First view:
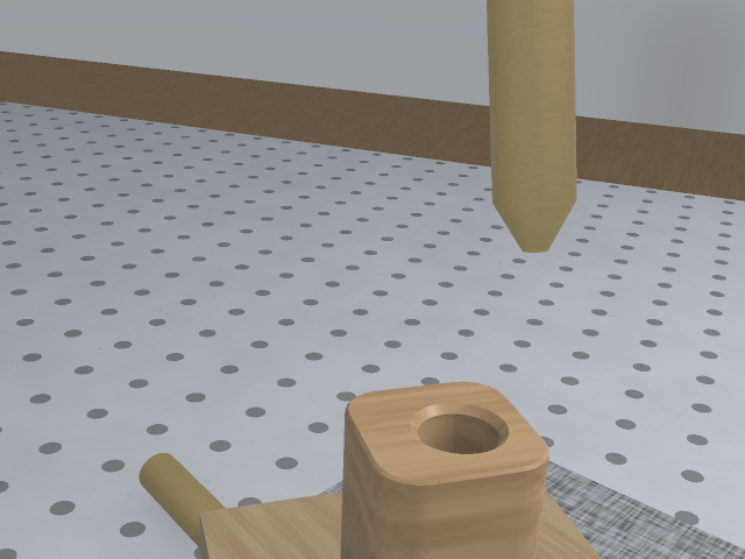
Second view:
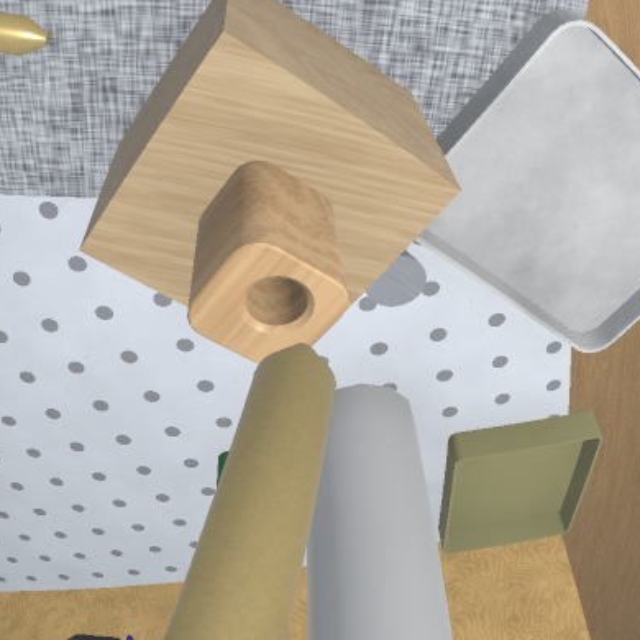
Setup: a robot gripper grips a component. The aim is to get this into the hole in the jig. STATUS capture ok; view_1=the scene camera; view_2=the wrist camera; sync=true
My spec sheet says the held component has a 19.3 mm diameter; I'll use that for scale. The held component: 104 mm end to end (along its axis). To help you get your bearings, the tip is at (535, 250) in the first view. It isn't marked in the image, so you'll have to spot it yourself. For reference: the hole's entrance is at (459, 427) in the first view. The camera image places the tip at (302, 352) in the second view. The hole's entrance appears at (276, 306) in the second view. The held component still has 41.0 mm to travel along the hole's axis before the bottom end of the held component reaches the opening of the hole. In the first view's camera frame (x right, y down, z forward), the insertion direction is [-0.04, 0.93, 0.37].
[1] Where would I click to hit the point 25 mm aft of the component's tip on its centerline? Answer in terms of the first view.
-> (532, 142)

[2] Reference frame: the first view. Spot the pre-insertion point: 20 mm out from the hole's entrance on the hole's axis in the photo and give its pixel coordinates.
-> (465, 351)

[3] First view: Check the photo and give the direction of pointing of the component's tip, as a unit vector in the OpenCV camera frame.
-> [0.05, 0.98, 0.17]

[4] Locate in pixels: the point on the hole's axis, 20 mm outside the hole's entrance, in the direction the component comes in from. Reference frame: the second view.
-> (278, 350)

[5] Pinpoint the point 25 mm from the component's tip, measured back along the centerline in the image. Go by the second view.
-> (285, 421)

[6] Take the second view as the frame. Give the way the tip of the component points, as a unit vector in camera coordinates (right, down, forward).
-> [0.25, -0.47, 0.85]

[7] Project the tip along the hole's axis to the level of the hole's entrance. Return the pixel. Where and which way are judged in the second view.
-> (295, 256)

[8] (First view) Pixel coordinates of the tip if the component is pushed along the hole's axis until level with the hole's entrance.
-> (518, 404)

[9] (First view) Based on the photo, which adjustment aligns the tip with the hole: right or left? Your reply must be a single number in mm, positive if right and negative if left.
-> -13.6

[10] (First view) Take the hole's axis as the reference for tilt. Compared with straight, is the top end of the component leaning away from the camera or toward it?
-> Away

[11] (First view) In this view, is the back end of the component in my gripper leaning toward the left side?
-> Yes

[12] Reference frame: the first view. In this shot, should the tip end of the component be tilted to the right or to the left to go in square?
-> It should be tilted to the left.

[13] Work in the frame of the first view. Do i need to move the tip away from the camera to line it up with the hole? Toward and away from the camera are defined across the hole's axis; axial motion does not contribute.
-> No

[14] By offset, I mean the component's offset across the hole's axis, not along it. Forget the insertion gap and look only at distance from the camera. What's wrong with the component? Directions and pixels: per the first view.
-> Too far from the camera.
